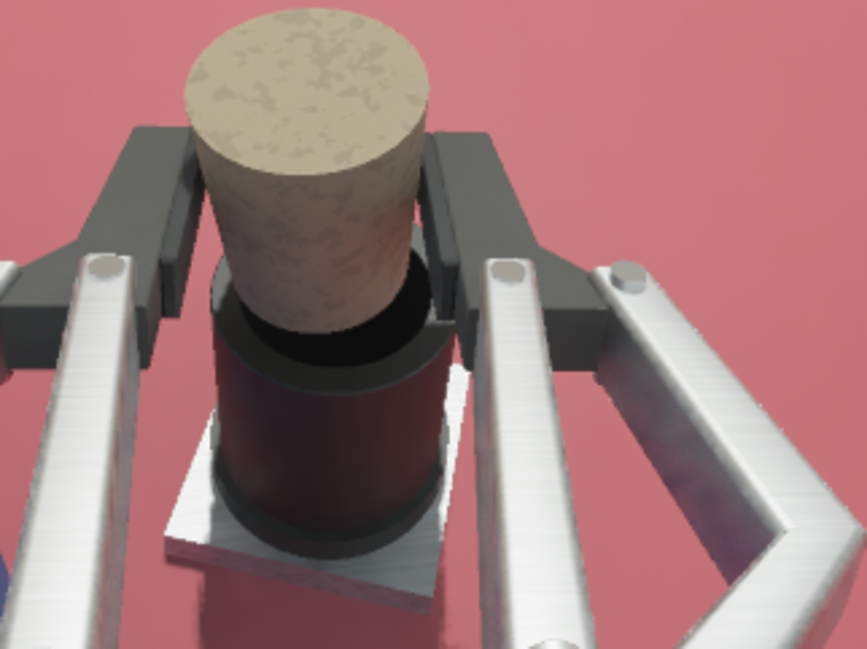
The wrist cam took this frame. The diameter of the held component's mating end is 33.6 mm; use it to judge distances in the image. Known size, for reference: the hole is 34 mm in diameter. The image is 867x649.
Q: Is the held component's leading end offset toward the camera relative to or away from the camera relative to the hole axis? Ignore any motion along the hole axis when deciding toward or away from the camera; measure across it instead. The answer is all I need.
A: Away

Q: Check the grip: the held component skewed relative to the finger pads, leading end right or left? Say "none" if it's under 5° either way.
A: none

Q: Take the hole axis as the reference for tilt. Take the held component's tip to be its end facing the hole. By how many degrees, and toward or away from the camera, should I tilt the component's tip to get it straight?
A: 5 degrees, toward the camera.

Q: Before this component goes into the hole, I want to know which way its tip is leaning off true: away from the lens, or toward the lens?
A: Away from the lens

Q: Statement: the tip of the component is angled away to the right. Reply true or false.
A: true

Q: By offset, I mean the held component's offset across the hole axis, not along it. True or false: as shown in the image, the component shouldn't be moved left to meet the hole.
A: True

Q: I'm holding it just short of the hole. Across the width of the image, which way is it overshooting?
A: To the left.
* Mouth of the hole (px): [336, 287]
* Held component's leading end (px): [319, 256]
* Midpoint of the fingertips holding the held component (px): [312, 155]
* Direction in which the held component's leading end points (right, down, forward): [0.00, 0.74, 0.68]
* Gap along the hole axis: 5.3 mm
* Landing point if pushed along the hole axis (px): [319, 276]
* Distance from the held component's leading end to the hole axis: 3.8 mm
